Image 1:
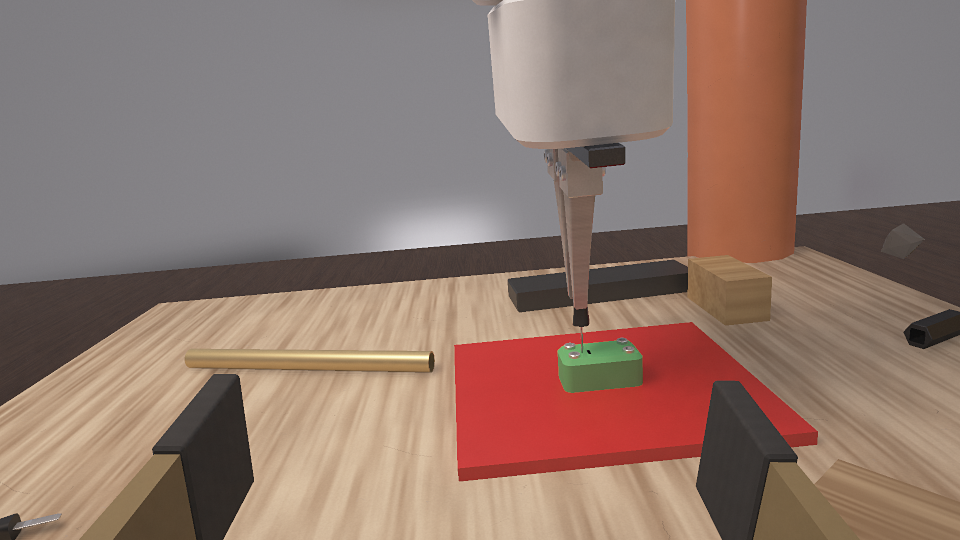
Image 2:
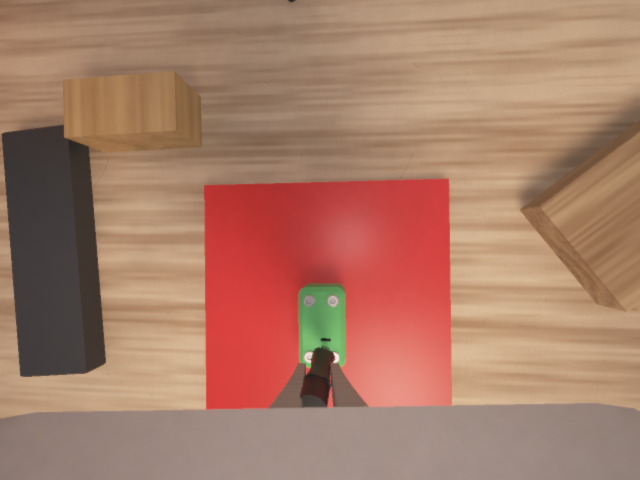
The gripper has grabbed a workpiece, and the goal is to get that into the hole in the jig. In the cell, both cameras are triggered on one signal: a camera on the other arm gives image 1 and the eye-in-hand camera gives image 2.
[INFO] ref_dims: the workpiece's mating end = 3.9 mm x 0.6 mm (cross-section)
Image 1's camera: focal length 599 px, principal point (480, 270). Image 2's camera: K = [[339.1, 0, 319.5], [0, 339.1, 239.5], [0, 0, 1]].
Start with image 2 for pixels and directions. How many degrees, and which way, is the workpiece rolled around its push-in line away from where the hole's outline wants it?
17° clockwise.
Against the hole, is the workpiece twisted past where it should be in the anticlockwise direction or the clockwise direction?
clockwise
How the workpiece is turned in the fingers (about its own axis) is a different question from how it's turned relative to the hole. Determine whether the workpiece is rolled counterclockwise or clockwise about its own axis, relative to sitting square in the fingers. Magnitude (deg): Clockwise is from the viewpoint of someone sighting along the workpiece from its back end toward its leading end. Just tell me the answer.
clockwise, 17°
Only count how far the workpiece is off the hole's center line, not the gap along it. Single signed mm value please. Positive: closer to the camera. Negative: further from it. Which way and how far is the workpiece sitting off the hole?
-2.8
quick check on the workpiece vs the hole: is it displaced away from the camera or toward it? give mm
away from the camera, 2.8 mm
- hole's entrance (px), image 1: (588, 352)
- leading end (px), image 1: (582, 352)
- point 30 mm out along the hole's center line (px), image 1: (586, 286)
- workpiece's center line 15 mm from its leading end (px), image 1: (581, 319)
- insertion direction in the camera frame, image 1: [0.08, 0.96, 0.26]
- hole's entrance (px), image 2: (325, 339)
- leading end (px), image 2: (325, 346)
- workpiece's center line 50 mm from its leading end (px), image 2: (312, 402)
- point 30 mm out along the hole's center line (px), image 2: (319, 365)
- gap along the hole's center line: 0.3 mm
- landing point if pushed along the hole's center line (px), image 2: (325, 346)
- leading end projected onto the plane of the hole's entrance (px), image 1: (582, 352)
